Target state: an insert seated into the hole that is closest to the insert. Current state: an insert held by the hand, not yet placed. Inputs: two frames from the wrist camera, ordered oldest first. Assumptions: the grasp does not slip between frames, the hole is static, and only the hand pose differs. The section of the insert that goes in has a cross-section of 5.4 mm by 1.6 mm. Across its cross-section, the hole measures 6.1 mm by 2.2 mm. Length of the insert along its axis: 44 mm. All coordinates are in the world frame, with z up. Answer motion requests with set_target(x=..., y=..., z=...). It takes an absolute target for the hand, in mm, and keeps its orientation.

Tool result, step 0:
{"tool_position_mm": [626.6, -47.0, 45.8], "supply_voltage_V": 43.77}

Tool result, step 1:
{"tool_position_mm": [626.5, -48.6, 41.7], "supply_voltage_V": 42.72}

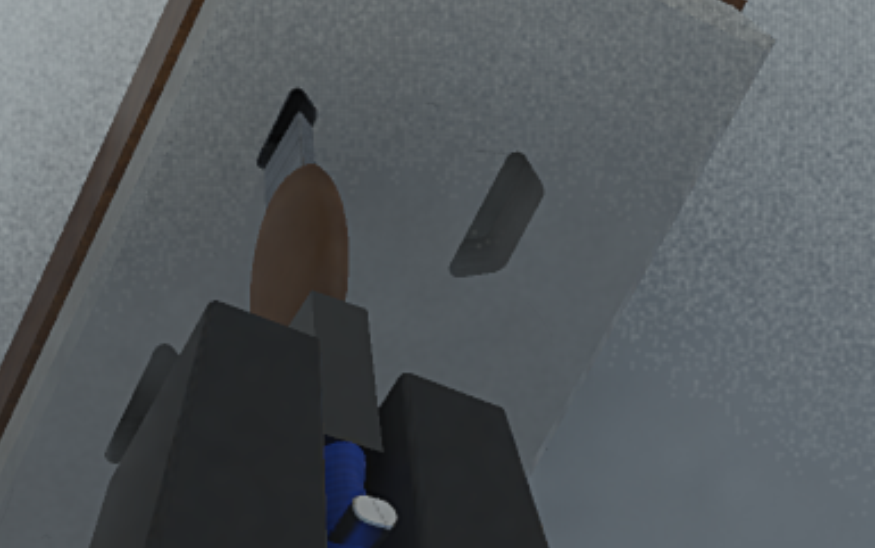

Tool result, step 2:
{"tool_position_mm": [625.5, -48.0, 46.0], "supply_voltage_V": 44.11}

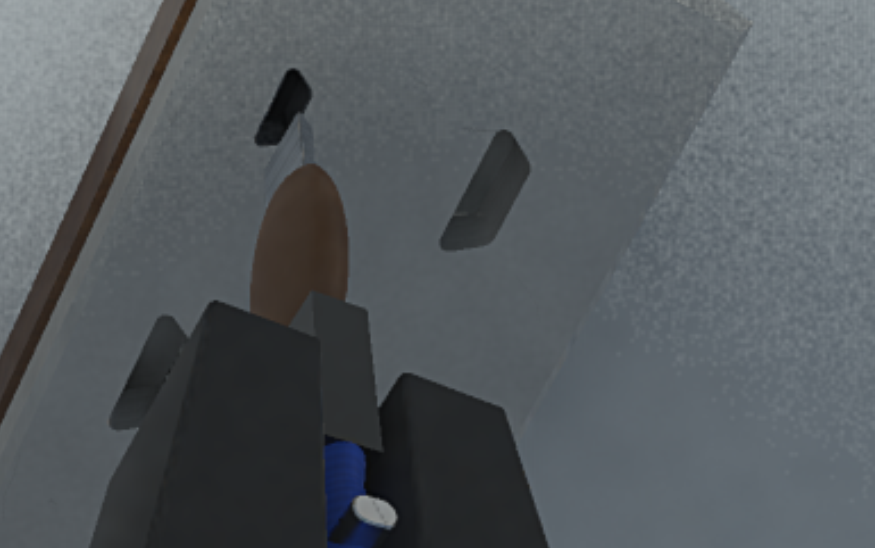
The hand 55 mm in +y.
set_target(x=625.5, y=7.0, z=46.0)
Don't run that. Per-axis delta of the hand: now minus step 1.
[-1.0, 0.6, 4.3]
